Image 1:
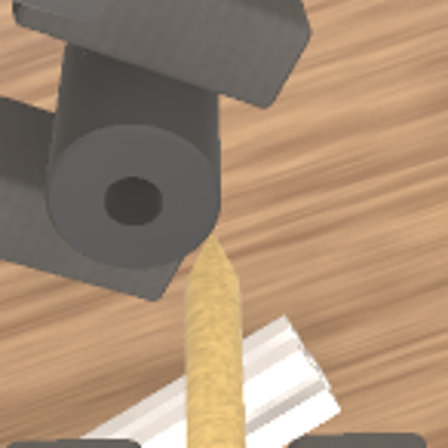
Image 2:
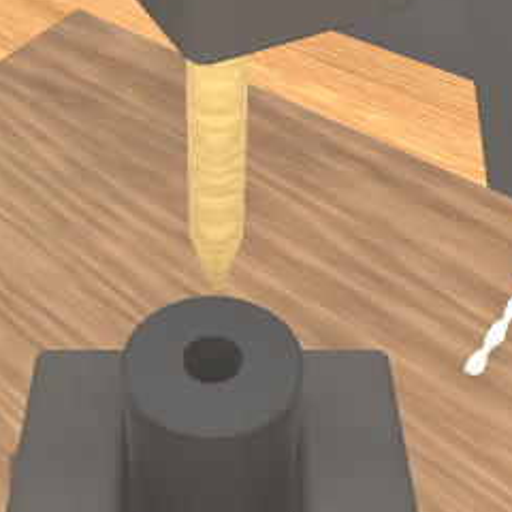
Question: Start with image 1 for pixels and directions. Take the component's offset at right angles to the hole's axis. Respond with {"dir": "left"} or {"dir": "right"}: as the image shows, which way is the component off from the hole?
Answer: {"dir": "right"}
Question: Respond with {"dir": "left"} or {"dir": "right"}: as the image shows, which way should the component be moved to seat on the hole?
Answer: {"dir": "left"}
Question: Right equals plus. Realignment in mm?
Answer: -7 mm
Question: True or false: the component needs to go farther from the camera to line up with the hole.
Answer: False
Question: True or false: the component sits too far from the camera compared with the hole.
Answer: True
